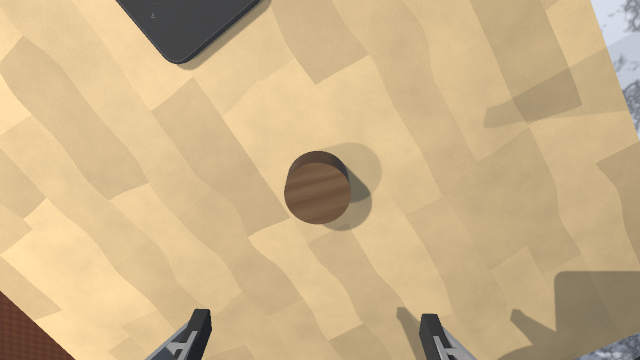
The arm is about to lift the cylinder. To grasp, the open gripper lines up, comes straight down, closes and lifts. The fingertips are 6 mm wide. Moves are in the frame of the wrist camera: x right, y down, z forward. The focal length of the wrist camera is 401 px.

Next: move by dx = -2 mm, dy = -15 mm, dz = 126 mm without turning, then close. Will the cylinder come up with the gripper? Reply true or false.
false

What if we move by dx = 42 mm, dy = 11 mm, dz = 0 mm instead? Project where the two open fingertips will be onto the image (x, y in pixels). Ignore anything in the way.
(338, 353) and (547, 357)
